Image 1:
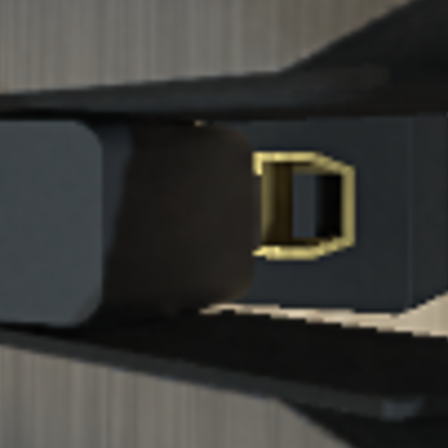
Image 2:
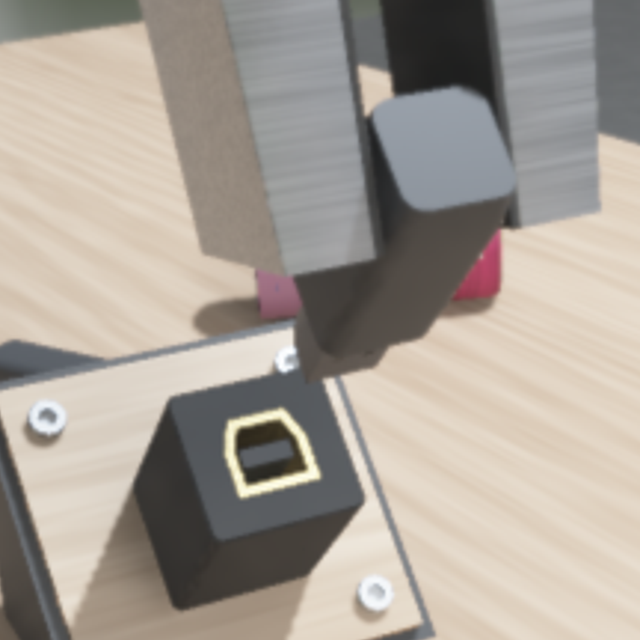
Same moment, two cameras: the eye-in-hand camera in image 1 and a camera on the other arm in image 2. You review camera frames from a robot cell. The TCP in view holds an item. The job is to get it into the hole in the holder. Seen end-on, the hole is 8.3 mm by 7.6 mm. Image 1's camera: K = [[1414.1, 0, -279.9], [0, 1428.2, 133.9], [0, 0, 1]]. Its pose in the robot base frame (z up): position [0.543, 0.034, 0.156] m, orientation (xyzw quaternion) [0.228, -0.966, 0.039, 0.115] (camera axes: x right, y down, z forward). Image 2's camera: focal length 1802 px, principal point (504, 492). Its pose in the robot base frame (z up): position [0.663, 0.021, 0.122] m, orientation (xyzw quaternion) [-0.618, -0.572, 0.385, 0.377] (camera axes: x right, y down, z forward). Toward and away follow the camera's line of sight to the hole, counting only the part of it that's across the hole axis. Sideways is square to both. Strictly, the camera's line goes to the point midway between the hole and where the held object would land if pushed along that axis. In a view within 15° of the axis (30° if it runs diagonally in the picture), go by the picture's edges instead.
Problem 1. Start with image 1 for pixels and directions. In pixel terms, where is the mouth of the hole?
(301, 204)
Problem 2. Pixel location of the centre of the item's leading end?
(215, 210)
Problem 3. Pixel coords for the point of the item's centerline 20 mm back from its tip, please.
(131, 214)
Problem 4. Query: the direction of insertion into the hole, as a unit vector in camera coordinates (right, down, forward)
[0.57, 0.03, 0.82]
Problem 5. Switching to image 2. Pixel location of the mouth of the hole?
(267, 451)
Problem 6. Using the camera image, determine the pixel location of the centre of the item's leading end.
(329, 345)
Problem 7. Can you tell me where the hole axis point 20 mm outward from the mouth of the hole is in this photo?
(306, 385)
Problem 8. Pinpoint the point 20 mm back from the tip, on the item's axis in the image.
(379, 259)
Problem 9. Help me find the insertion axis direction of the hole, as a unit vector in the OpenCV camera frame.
[-0.33, 0.34, 0.88]
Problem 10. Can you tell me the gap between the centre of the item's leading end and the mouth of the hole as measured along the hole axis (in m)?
0.0305
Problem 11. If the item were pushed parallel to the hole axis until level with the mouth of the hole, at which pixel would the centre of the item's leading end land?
(267, 450)
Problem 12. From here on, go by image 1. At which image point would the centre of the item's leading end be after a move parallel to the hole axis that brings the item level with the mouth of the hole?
(302, 205)
